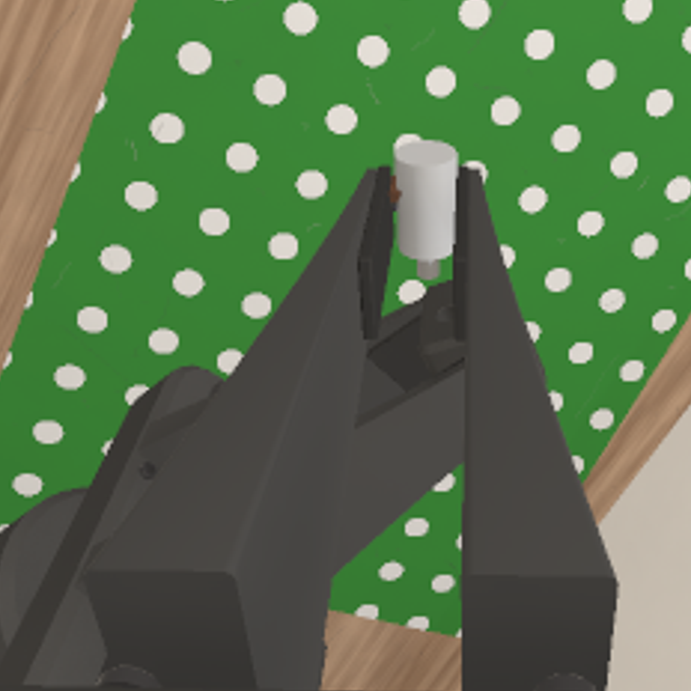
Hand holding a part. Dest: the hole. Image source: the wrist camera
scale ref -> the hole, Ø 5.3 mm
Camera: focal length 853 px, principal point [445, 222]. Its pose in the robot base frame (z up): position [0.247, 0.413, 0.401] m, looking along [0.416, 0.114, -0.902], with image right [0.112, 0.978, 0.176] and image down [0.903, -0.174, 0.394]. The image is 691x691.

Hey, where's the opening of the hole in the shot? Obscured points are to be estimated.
[447, 313]
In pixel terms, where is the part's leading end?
[428, 273]
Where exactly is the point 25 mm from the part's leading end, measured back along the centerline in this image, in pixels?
[425, 165]
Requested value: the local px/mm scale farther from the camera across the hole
2.5
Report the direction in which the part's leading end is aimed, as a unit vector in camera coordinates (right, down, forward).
[0.01, 0.88, 0.48]
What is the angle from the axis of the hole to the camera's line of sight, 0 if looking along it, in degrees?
57 degrees
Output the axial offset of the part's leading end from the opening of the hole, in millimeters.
11.0 mm
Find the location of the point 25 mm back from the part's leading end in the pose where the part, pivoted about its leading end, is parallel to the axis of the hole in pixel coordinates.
[381, 173]
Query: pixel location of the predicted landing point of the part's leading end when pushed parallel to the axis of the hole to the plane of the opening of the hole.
[447, 314]
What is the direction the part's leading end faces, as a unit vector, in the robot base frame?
[0.99, -0.09, -0.09]
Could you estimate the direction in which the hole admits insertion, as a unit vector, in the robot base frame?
[0.96, 0.26, -0.03]
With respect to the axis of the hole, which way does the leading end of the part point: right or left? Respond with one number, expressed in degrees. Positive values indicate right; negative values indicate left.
-20
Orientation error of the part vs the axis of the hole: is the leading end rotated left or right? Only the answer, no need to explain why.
Left
